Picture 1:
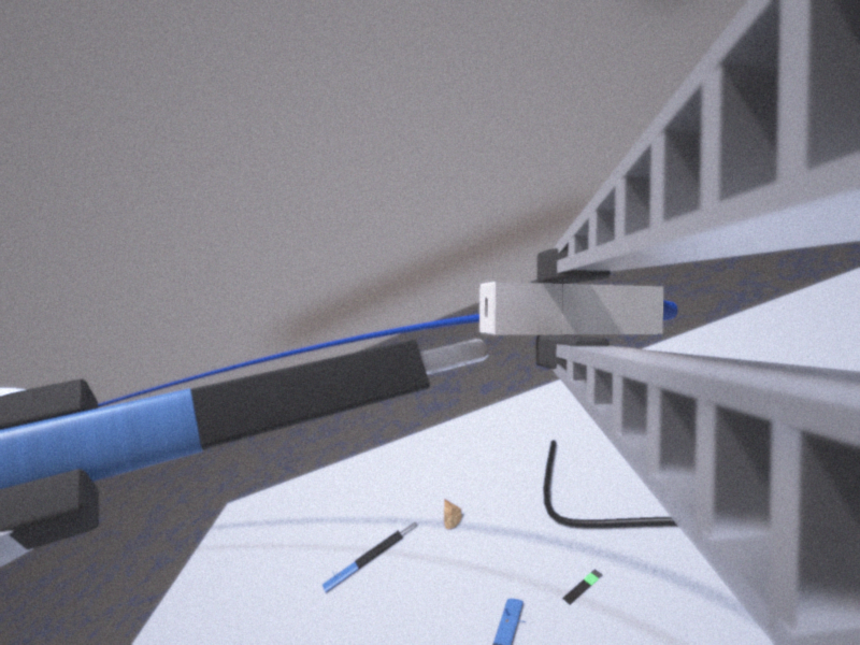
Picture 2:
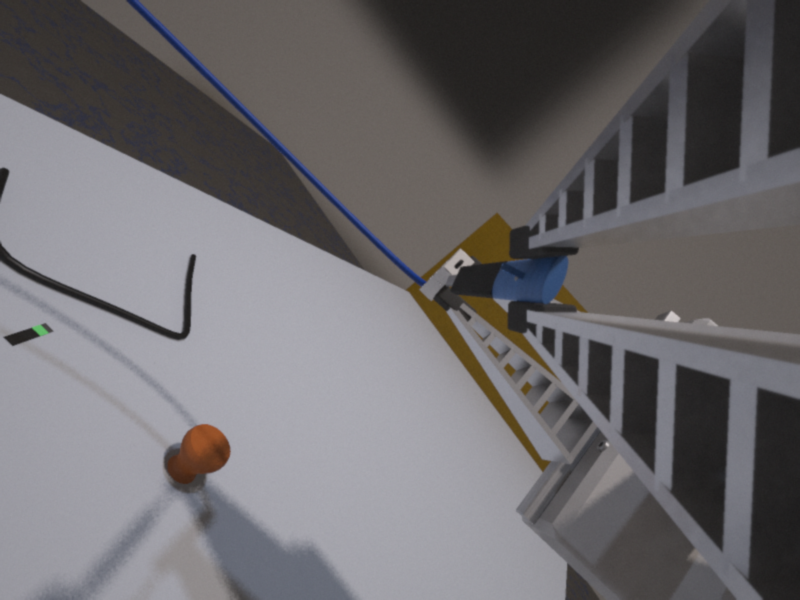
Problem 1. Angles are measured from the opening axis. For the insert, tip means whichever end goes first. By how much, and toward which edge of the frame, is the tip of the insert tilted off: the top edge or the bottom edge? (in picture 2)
13° toward the top edge

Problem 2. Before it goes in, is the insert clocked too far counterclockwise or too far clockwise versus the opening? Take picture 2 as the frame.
counterclockwise

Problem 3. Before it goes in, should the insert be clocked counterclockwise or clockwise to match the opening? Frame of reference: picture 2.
clockwise

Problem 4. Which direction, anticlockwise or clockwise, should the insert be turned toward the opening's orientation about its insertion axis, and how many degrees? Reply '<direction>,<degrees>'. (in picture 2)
clockwise,21

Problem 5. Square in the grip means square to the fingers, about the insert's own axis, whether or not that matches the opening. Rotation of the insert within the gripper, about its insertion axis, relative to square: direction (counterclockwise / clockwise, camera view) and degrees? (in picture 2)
clockwise, 23°

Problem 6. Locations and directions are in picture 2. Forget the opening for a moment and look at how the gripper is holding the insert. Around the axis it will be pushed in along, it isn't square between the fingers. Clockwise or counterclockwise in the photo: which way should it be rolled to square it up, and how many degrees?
counterclockwise, 23 degrees

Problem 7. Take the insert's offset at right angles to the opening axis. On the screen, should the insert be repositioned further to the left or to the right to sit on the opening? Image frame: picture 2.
It should be repositioned further to the right.

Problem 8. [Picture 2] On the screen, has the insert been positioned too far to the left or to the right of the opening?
It has been positioned too far to the left.

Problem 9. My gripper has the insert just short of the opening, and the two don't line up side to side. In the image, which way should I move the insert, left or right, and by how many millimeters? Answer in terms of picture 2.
Right, 5 mm

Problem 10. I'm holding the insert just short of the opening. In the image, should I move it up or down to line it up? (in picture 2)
up

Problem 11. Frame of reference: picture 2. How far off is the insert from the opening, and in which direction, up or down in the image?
7 mm down
